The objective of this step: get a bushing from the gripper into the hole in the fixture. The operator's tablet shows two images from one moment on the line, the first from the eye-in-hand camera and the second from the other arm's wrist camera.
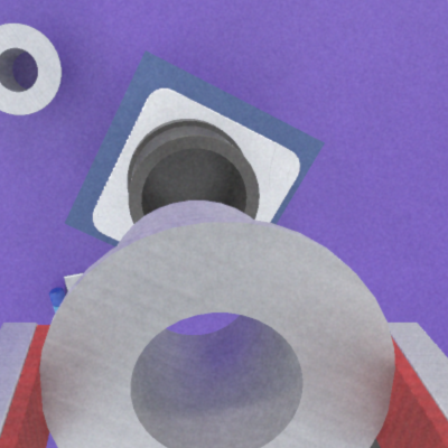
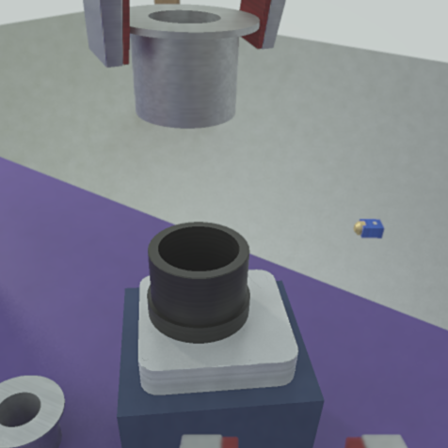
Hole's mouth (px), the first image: (193, 200)
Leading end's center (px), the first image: (194, 284)
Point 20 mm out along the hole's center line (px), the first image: (200, 218)
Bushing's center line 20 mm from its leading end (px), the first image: (206, 341)
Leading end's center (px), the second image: (185, 110)
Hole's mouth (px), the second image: (198, 247)
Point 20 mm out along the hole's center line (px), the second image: (199, 208)
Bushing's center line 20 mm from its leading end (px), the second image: (185, 52)
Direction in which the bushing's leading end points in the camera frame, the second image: [-0.04, 0.79, 0.61]
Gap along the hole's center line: 63.2 mm
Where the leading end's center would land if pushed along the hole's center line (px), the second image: (188, 251)
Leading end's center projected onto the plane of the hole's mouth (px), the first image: (177, 200)
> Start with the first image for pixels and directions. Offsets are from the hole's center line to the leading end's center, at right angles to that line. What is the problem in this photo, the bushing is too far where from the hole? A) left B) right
A
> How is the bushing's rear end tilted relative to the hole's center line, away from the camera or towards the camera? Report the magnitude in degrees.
0°
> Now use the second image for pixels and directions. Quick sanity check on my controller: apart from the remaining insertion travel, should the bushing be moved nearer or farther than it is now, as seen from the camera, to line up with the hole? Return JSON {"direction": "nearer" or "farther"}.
{"direction": "farther"}
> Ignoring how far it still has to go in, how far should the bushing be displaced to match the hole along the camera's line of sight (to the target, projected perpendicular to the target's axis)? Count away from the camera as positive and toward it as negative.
+2.9 mm
